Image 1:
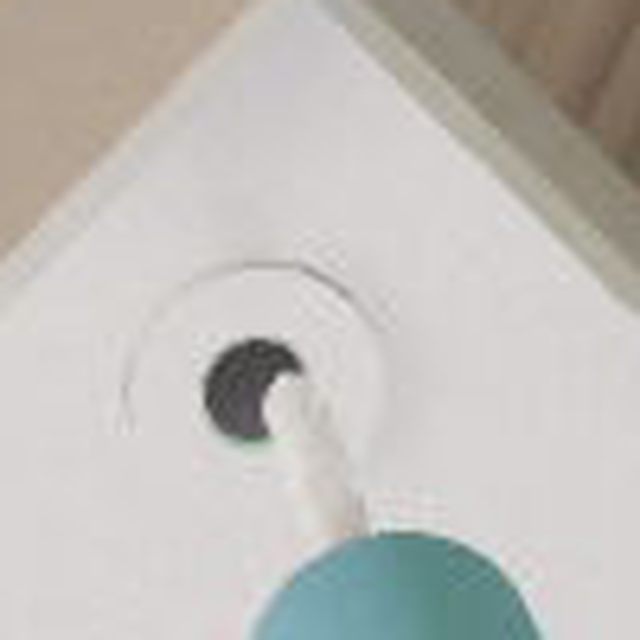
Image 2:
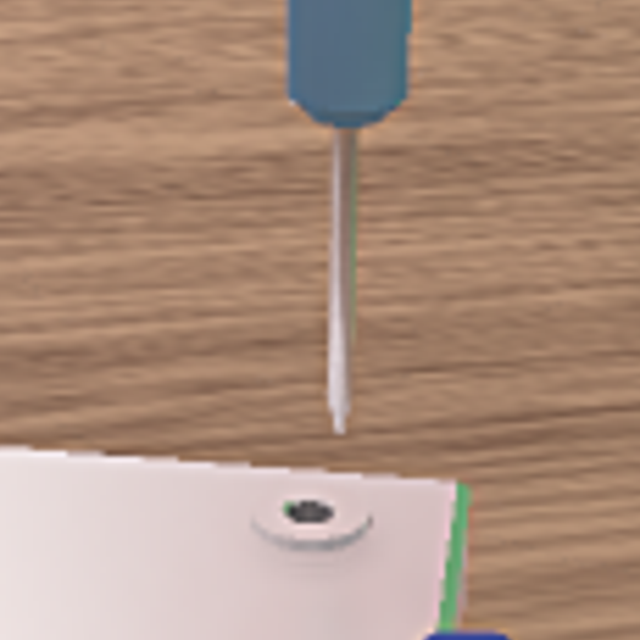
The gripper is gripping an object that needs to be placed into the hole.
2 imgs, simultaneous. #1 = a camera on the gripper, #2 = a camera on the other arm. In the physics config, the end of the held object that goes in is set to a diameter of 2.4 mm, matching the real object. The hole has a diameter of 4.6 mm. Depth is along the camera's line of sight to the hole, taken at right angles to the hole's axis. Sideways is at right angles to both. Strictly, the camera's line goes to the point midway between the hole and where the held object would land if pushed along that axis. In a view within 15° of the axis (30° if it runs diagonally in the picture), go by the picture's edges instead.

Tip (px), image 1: x=282, y=376
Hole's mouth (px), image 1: x=257, y=393
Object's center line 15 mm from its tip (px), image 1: x=329, y=502
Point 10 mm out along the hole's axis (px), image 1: x=285, y=472
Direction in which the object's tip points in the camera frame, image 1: [0.00, -0.48, 0.88]
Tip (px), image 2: x=339, y=433
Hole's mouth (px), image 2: x=310, y=510
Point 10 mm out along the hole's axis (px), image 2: x=311, y=413
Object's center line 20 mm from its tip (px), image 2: x=343, y=226
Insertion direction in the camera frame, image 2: [-0.04, 0.84, 0.54]
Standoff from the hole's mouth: 7.1 mm
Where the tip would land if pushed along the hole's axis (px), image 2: x=337, y=501
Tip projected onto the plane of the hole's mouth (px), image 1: x=262, y=322

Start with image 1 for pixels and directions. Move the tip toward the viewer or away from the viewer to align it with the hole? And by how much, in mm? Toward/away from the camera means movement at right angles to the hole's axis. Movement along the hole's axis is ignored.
Away, 2.9 mm

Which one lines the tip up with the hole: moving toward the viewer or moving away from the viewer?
Away
